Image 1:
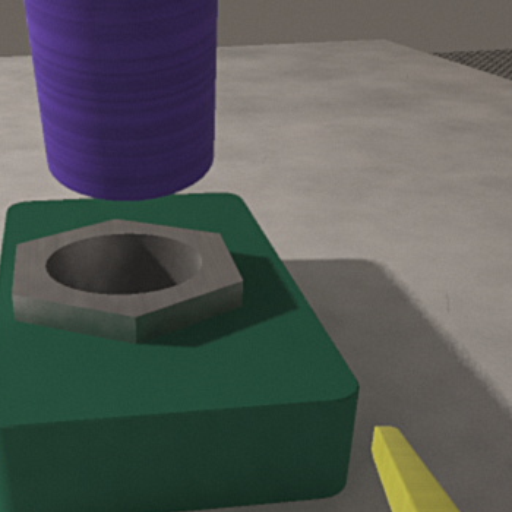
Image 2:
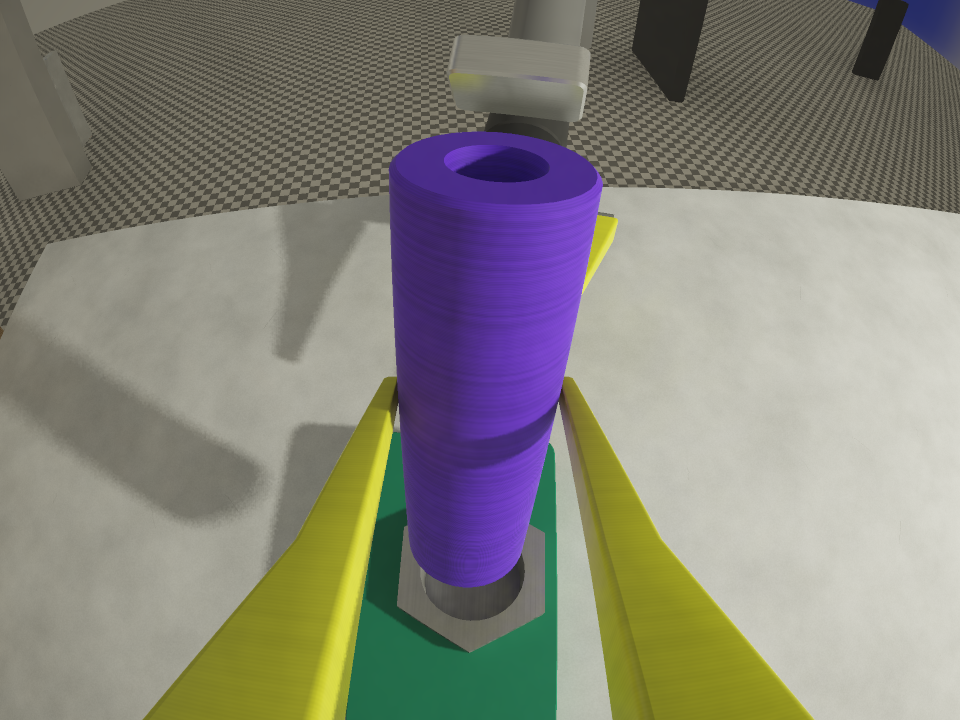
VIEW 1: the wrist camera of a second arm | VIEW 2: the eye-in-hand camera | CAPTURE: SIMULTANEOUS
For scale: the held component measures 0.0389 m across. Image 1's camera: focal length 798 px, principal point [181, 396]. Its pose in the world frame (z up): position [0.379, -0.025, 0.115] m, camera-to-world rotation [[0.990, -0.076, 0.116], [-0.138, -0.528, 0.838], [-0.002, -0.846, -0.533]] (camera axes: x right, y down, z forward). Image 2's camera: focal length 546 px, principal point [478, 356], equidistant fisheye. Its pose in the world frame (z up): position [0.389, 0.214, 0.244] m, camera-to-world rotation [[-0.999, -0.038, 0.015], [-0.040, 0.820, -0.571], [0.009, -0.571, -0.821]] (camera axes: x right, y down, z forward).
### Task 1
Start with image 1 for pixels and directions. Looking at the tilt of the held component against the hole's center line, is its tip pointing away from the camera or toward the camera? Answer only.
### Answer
away
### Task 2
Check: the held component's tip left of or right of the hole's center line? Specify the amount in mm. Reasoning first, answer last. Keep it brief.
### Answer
Tip at [130, 154], hole at [124, 261]
Gap along the axis ≈ 28.7 mm
Pushed straight in, it lands at [134, 269]
Its miss has a component of 10.4 px right
Scale that way ≈ 3.93 px/mm
Offset = 10.4 / 3.93 = 2.6 mm
Final answer: right, 2.6 mm
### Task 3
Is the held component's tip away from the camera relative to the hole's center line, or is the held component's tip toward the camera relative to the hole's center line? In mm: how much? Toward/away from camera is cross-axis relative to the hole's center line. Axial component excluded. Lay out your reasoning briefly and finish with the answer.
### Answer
Image 1: tip at [130, 154], hole at [124, 261]
Image 2: tip at [466, 536], hole at [472, 569]
Let g be the gap along the axis, d the offset away from image 1's camera, and s the offset to the right in image 1
s ≈ 2.7 mm
In image 1 it looks 24.4 mm out along the axis: 0.92 g + 0.38 d = 24.4
In image 2 it looks 11.7 mm out along the axis: 0.22 g - 0.97 d + 0.11 s = 11.7
Solving: g = 28.7 mm, d = -5.2 mm
Final answer: toward, 5.2 mm
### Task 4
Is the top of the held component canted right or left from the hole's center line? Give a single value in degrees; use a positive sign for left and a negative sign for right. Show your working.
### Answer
Tip at [130, 154]
30 mm back along its center line: [122, 22]
If it were straight, that would be at [125, 13]
The difference has a component of 3.3 px left
At about 4.78 px/mm, that's 3.3 / 4.78 = 0.7 mm
Its top leans asin(0.7 / 30) = 1° that way, so its tip points right
Final answer: 1
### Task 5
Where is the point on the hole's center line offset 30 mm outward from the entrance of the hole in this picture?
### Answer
[119, 143]
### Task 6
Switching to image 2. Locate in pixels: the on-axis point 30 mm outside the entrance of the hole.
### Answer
[472, 550]
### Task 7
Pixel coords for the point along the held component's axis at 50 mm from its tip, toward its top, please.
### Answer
[474, 442]
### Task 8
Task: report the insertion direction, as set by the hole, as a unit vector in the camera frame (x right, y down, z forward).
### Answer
[-0.01, 0.57, 0.82]
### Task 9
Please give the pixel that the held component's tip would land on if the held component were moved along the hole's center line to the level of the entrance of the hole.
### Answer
[467, 556]
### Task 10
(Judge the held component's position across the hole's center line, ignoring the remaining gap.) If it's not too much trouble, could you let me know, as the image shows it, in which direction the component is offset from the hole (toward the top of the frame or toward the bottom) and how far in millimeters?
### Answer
Toward the top of the frame, 5.6 mm
